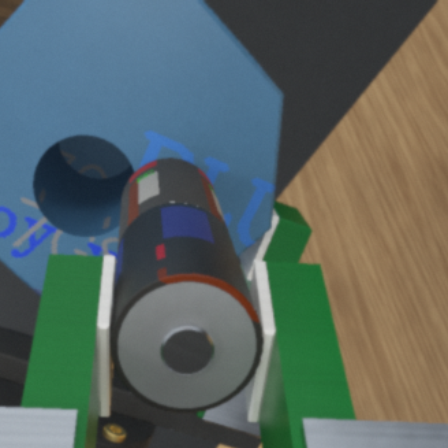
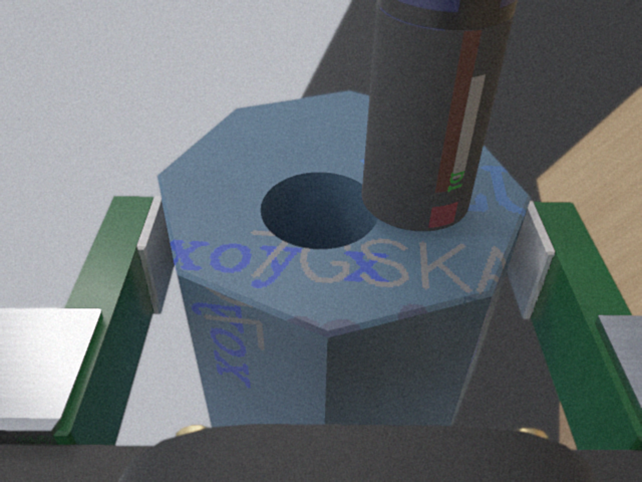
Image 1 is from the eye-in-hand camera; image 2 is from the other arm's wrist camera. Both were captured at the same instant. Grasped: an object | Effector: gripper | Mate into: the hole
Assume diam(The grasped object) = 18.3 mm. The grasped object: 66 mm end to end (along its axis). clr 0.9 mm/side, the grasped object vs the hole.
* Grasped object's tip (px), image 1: [168, 204]
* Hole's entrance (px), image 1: [85, 187]
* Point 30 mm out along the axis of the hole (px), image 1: [69, 240]
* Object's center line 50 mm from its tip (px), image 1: [180, 300]
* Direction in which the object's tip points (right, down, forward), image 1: [0.00, -0.40, 0.92]
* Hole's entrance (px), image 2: [319, 208]
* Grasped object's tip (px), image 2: [414, 198]
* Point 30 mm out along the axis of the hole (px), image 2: [322, 37]
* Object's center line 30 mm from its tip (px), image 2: [441, 24]
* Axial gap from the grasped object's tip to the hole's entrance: 0.5 mm
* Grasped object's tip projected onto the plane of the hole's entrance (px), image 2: [414, 200]
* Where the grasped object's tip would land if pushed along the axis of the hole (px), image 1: [168, 204]
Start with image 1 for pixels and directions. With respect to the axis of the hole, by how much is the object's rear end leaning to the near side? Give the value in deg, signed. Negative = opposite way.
2
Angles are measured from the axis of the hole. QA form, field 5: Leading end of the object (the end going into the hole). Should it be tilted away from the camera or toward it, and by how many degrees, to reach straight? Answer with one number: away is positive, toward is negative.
-2°
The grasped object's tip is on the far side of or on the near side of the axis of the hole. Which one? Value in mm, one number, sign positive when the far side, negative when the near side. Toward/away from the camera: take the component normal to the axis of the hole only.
1.3
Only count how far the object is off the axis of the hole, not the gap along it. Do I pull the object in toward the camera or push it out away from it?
Pull it in toward the camera, 1.3 mm.
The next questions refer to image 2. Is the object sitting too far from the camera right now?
Yes
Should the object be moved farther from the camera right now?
No
